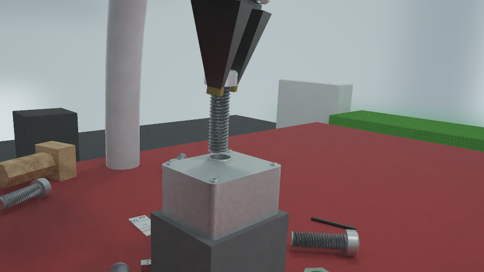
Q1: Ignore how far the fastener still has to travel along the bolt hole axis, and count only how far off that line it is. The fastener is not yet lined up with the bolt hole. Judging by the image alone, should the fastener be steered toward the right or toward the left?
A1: Toward the right
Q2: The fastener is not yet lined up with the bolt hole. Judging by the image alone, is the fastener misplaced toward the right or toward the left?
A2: Toward the left
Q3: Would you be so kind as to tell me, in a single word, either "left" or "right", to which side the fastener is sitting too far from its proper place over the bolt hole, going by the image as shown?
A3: left
